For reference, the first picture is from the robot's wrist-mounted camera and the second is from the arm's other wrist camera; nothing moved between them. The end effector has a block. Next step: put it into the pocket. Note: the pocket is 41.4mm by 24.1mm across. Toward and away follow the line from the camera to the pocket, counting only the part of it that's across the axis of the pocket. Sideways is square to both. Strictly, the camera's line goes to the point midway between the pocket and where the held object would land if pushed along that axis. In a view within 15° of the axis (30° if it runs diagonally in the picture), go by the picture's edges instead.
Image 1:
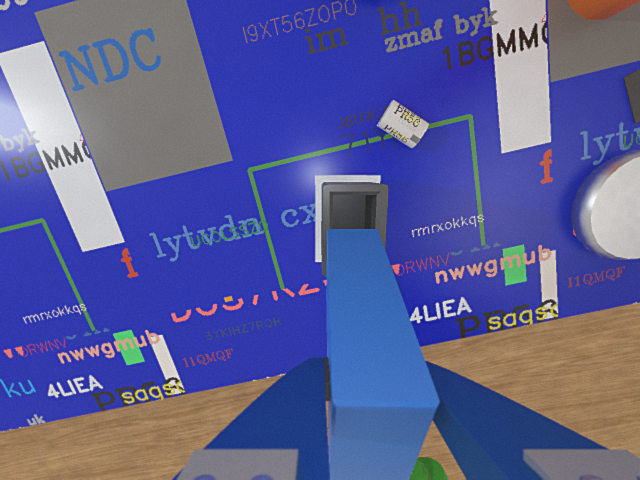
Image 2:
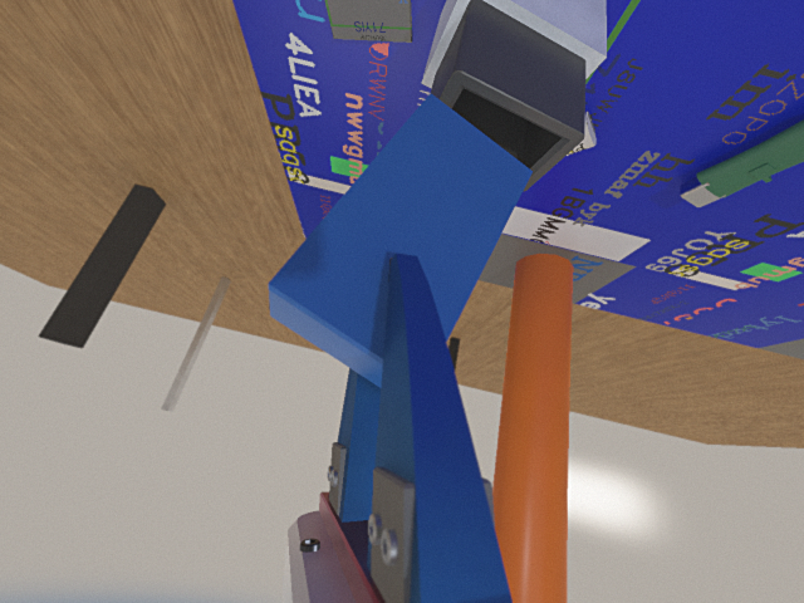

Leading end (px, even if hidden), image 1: (349, 263)
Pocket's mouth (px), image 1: (354, 232)
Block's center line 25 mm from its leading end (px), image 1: (354, 297)
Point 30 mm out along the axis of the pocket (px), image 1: (362, 246)
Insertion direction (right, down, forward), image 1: [0.00, -0.22, 0.97]
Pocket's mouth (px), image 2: (494, 141)
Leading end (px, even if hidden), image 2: (465, 156)
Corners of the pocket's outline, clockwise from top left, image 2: (462, 92), (561, 141), (520, 181), (433, 141)
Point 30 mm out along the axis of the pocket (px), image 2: (485, 204)
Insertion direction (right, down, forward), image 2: [0.22, -0.90, 0.37]
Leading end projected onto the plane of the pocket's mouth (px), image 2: (472, 119)
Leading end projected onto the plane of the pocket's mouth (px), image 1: (346, 253)
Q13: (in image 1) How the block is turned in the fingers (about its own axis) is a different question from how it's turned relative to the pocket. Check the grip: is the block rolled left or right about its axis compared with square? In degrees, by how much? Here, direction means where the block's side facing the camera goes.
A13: 0°
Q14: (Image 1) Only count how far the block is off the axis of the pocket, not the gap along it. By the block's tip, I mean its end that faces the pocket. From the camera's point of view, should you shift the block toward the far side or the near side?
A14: The near side
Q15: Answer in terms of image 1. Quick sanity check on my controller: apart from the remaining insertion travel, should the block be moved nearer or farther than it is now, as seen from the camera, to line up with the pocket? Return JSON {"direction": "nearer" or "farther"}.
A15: {"direction": "nearer"}
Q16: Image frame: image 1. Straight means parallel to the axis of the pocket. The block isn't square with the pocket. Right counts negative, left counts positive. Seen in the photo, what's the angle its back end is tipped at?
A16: 8°
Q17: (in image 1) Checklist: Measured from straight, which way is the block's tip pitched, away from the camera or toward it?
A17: The tip is pitched 15° toward the camera.
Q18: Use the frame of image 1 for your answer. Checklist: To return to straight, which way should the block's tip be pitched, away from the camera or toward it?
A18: The tip should be pitched 15° away from the camera.
